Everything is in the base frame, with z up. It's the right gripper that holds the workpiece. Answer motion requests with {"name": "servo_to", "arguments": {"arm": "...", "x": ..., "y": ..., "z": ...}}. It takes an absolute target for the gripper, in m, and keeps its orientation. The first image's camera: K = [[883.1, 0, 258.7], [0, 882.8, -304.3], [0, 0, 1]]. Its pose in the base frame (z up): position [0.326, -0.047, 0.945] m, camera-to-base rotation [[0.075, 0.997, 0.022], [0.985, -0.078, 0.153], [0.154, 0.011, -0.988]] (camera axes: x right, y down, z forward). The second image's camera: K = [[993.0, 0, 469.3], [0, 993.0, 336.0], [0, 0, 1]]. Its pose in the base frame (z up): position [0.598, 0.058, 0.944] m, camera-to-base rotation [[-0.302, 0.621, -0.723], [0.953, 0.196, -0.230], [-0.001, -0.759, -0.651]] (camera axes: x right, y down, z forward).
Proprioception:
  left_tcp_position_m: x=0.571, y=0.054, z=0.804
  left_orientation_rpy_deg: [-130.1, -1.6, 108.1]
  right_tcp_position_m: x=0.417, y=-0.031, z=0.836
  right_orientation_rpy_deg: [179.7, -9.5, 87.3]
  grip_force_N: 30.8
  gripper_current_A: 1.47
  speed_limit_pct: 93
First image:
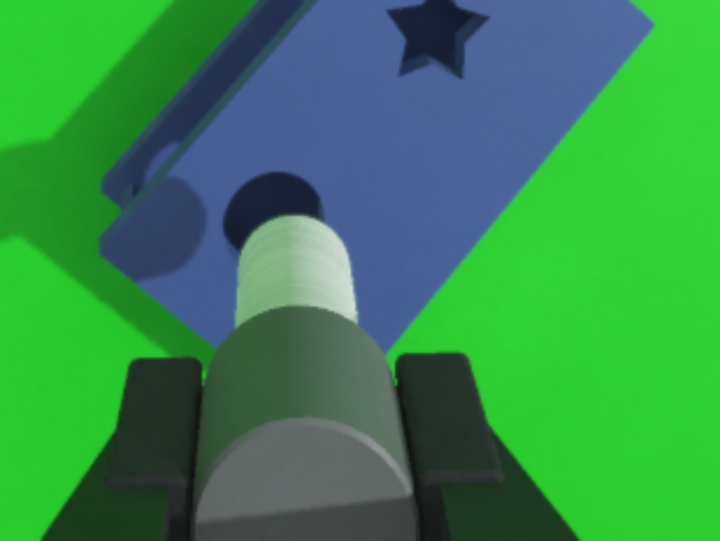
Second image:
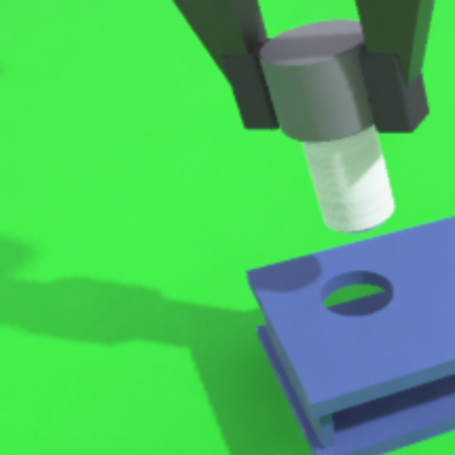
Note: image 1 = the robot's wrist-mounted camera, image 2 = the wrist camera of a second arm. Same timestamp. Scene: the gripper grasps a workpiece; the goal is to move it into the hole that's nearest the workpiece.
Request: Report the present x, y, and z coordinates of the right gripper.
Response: x=0.417, y=-0.031, z=0.836
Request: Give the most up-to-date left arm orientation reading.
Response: [-130.1, -1.6, 108.1]
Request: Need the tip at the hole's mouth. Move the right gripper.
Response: {"name": "servo_to", "arguments": {"arm": "right", "x": 0.422, "y": -0.031, "z": 0.817}}
